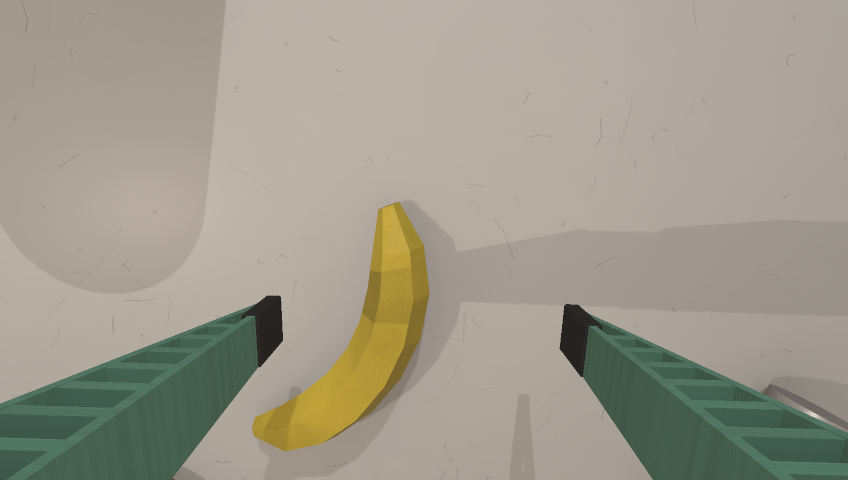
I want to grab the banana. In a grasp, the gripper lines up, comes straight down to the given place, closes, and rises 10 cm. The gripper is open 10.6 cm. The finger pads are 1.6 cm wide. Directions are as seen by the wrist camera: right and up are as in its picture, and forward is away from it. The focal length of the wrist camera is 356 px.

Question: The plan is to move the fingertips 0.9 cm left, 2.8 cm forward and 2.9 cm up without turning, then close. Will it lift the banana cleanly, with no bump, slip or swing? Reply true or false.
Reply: true
